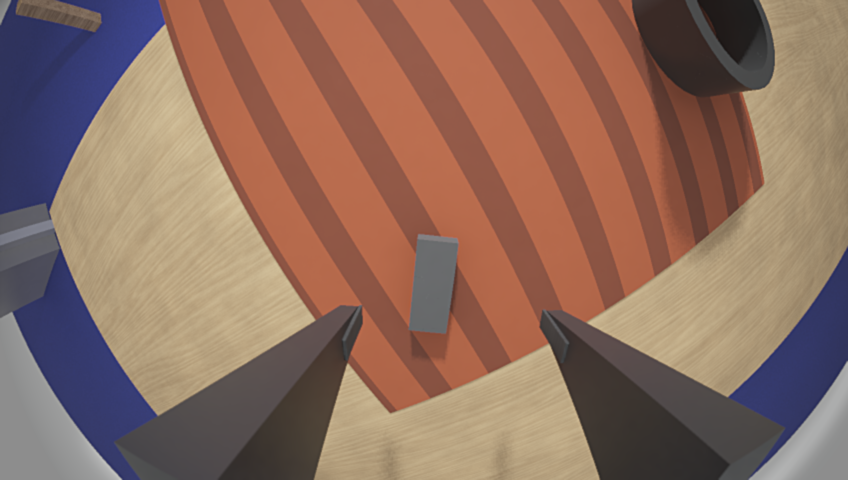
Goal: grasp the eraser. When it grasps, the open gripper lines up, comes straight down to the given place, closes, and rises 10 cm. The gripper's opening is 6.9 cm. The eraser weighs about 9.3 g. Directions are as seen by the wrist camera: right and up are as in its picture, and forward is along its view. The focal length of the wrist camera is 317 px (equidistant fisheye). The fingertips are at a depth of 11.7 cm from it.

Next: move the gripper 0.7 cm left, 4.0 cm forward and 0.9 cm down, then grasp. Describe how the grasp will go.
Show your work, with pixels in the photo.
Open fingertips: (364, 312) and (498, 317)
Their height above the table: 1.9 cm
Way in: clear.
Between the pads: nothing. They close 0.8 cm short of it.
Answer: The fingers miss it, and close on air.
